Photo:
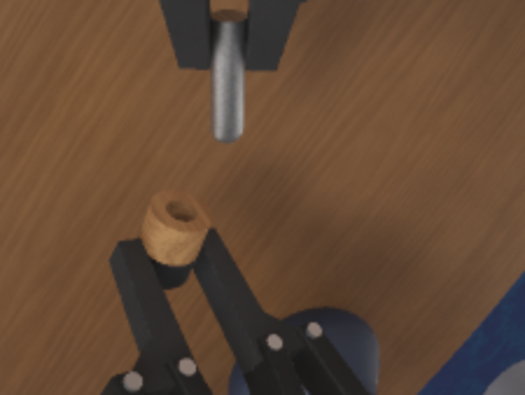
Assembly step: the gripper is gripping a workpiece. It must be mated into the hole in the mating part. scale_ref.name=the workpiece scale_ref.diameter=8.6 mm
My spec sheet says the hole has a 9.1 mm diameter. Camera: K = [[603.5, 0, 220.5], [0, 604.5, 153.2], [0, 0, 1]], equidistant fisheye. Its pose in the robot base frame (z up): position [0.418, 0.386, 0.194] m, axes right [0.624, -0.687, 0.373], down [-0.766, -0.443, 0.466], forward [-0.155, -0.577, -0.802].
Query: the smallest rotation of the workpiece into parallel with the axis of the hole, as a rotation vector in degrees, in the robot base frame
[5, -4, -16]

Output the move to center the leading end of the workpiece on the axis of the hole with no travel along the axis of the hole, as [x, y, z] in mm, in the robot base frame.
[-1.8, 4.2, -1.3]

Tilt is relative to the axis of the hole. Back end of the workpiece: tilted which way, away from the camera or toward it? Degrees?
Toward the camera, 4°

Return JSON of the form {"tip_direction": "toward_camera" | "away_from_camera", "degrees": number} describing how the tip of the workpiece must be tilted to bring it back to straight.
{"tip_direction": "toward_camera", "degrees": 4}

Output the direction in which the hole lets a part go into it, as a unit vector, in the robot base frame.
[-0.88, -0.44, -0.16]

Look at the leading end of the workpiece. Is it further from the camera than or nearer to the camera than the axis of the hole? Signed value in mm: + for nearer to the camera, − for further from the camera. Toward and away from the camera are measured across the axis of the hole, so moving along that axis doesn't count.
-1

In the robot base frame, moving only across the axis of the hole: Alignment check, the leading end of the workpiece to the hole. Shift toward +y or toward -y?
+y

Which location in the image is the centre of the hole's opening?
(181,210)

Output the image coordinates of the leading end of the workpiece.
(226,140)

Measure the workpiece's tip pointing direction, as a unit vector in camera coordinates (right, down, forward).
[-0.02, 0.83, 0.55]

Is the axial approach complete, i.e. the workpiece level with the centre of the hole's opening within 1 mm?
No

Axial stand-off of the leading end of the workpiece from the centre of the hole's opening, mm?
26 mm

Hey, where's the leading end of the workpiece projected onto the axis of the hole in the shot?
(208,136)

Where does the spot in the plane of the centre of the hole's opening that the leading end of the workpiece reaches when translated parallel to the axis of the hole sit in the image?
(197,214)
